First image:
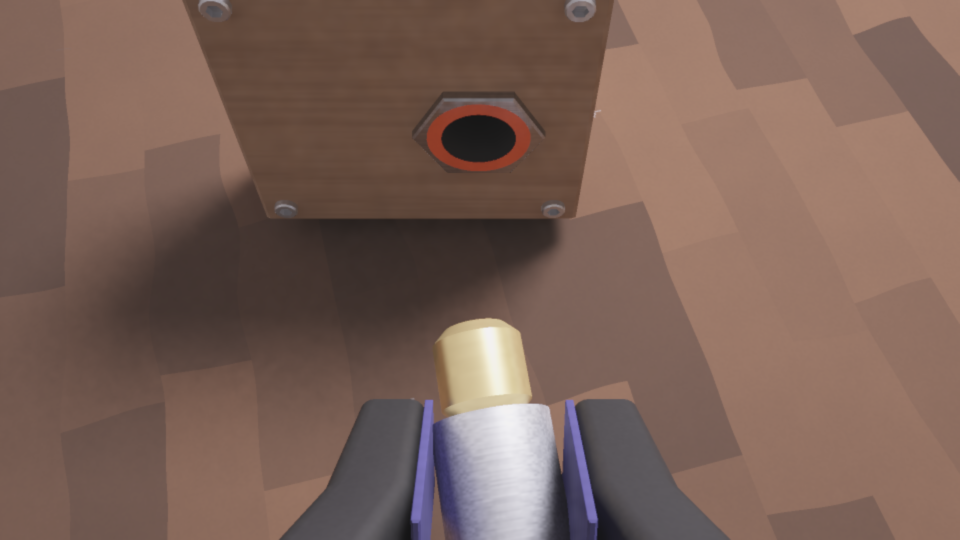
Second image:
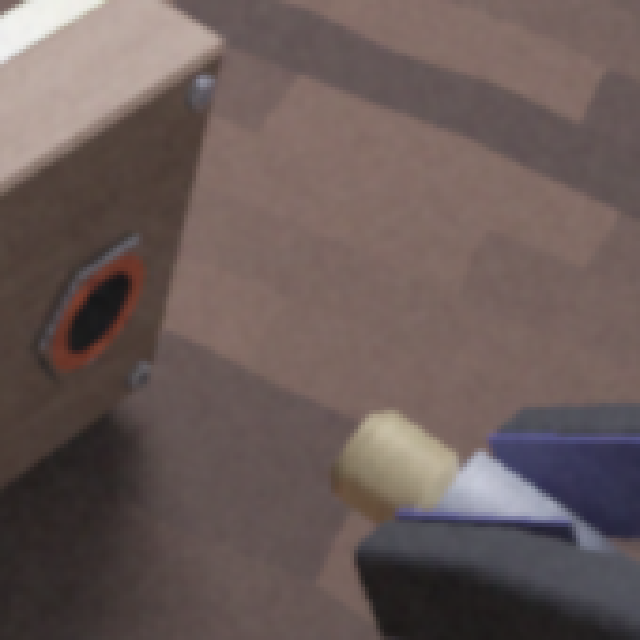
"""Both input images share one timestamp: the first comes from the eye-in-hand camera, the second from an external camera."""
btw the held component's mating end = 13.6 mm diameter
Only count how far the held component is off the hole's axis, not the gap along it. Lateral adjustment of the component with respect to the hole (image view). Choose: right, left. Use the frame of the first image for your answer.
Right
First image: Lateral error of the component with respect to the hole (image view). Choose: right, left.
Left
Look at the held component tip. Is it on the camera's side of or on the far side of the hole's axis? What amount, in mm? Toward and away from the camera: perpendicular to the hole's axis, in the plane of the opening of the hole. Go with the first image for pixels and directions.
8.9 mm to the camera's side
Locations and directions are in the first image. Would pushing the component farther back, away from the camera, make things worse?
No
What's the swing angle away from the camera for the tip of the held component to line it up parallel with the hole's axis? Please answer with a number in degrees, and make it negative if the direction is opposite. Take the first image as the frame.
10.1
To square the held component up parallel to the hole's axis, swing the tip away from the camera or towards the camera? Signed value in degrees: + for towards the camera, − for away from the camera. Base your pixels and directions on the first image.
-10.1
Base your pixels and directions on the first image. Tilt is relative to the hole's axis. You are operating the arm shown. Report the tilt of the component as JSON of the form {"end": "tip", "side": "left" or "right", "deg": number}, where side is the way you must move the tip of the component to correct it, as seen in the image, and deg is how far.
{"end": "tip", "side": "right", "deg": 9.4}
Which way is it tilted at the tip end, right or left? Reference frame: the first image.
left
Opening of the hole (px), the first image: (478,139)
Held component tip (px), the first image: (474,328)
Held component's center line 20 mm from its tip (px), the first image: (496,459)
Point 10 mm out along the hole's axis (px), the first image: (478,182)
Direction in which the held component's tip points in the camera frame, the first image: [-0.16, -0.93, 0.34]
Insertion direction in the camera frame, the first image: [0.00, -0.86, 0.50]
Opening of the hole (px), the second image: (98,313)
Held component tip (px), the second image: (350,444)
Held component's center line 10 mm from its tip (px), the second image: (413,488)
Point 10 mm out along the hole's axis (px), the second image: (150,350)
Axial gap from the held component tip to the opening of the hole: 44.3 mm
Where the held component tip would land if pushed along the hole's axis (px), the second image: (104,269)
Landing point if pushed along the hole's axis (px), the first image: (475,107)
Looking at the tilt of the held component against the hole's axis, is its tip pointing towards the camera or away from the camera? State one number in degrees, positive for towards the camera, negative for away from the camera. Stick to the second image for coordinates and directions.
13.7
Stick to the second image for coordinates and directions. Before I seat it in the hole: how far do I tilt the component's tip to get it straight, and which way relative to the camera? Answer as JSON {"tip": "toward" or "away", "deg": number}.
{"tip": "away", "deg": 13.7}
